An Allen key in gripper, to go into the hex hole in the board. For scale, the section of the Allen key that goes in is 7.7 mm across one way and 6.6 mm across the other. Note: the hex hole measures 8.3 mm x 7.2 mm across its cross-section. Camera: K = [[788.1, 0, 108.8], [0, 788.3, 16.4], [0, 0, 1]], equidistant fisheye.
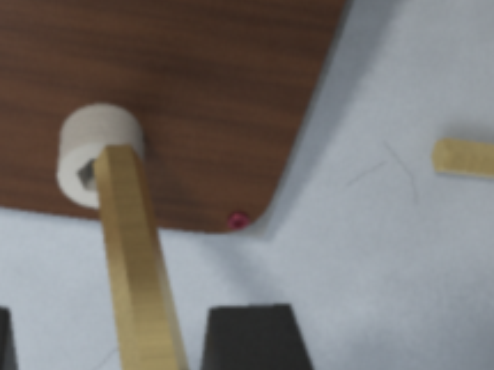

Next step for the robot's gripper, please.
Tilt the Allen key's rear end 5.4° to the left and 5.0° further from the camera, pivoting on its tip. Turn it 9.9° clockwise, as seen from its rear end. Move the Allen key 3 mm to the left and 5 mm further from the camera. Then guide it straight in.
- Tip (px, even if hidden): [117, 160]
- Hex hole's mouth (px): [101, 176]
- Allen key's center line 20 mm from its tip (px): [132, 243]
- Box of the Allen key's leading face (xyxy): [97, 144, 137, 175]
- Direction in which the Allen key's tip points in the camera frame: [-0.09, -0.41, 0.91]
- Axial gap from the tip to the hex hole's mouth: 2 mm
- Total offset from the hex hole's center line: 5 mm
